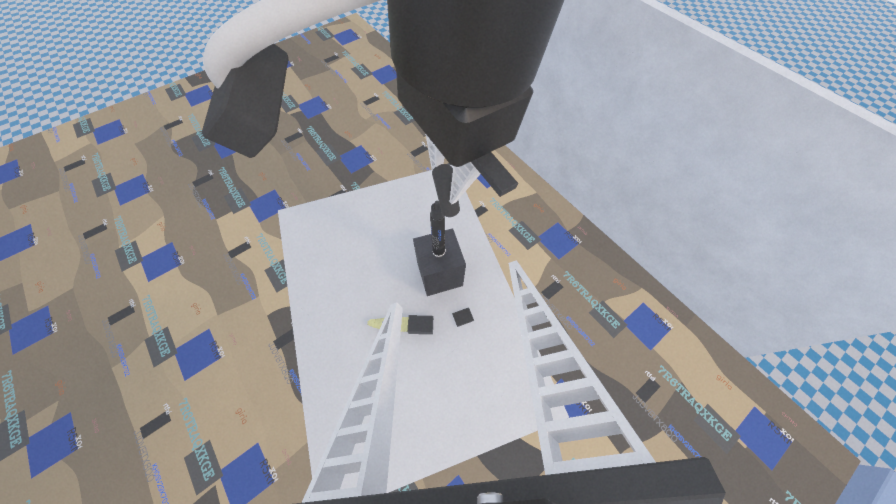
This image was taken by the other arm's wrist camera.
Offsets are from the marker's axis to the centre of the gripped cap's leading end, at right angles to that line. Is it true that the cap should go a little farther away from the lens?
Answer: Yes
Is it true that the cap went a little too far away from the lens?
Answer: No
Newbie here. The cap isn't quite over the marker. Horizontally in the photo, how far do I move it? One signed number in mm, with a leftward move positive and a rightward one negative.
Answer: +12 mm
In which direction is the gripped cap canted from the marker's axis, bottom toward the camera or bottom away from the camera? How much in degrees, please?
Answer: toward, 4°
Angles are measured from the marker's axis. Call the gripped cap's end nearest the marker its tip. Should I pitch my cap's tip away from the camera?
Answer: Yes.
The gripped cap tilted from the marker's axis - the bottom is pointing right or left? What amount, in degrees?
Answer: right, 8°
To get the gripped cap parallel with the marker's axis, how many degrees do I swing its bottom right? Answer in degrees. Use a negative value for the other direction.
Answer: -8
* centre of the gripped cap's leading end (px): (450,209)
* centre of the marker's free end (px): (436,202)
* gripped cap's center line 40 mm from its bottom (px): (444,178)
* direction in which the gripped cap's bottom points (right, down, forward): [0.14, 0.50, 0.86]
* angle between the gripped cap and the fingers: 15°
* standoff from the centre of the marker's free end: 3 mm
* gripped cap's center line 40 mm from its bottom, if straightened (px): (451,180)
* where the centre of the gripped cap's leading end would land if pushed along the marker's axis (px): (450,211)
